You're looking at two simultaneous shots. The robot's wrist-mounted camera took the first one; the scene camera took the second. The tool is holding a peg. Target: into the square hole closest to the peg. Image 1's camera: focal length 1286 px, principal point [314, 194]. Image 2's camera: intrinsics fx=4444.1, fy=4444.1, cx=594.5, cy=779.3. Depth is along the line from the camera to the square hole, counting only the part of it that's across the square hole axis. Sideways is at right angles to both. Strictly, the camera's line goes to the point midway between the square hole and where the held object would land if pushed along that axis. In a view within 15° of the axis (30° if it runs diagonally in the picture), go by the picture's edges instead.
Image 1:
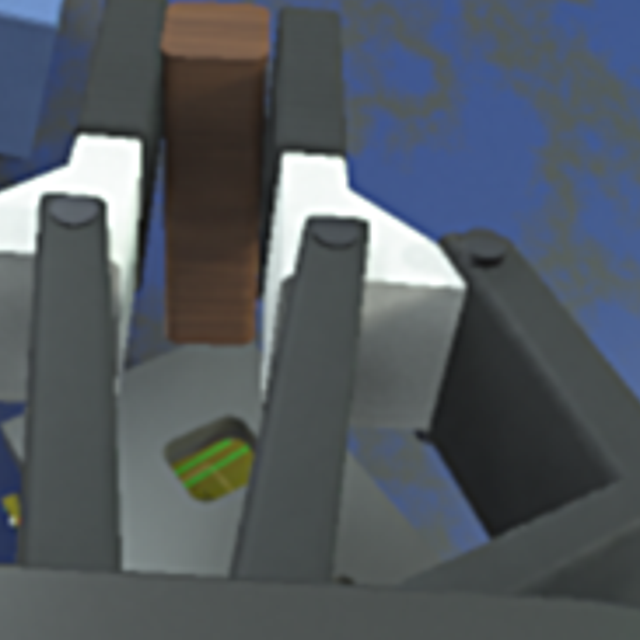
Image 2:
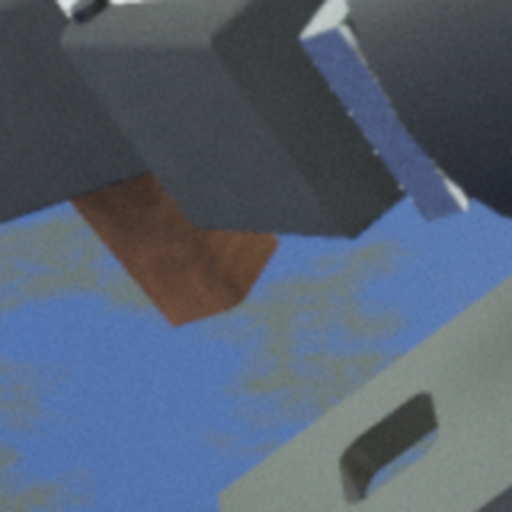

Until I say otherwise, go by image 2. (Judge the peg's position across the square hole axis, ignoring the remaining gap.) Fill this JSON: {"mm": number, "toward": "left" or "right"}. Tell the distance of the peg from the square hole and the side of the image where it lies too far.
{"mm": 0.6, "toward": "left"}

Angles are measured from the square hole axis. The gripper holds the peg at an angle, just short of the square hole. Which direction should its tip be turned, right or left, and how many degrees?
Right, 4 degrees

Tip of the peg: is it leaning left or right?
Left.

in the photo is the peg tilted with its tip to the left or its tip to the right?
left

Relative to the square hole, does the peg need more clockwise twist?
No.

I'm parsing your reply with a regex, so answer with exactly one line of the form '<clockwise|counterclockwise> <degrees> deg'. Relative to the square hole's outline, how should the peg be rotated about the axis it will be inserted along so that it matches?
counterclockwise 32 deg

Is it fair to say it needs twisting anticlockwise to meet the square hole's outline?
Yes

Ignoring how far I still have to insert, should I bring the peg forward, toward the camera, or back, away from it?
I should bring it forward.
